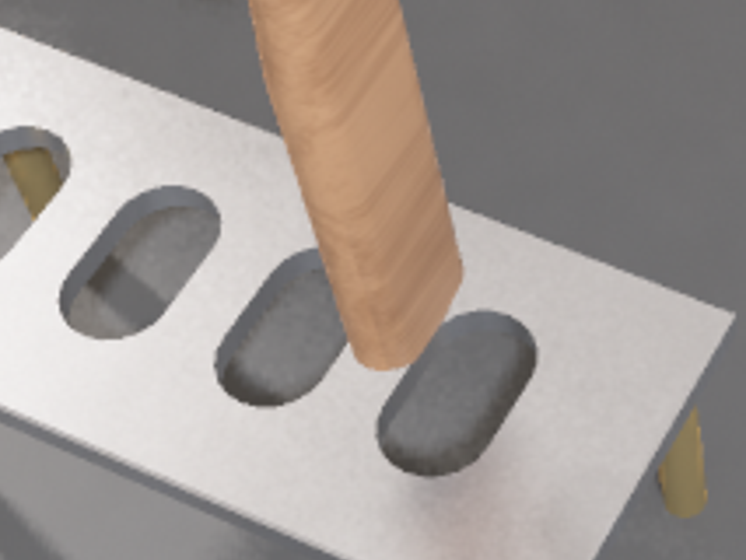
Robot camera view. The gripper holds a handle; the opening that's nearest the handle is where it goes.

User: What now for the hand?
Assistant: Move the handle 2 mm right. Then guide it straight in.

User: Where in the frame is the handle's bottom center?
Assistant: (414, 330)

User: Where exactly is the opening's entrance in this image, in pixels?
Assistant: (457, 391)

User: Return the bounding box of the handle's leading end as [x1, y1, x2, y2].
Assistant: [381, 294, 447, 367]

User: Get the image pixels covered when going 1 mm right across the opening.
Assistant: 10.1

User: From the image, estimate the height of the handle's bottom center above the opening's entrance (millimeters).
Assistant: 11 mm

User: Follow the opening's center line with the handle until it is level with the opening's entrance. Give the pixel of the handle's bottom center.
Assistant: (431, 390)

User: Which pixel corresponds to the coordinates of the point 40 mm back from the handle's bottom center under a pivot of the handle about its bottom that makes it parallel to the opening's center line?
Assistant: (342, 75)
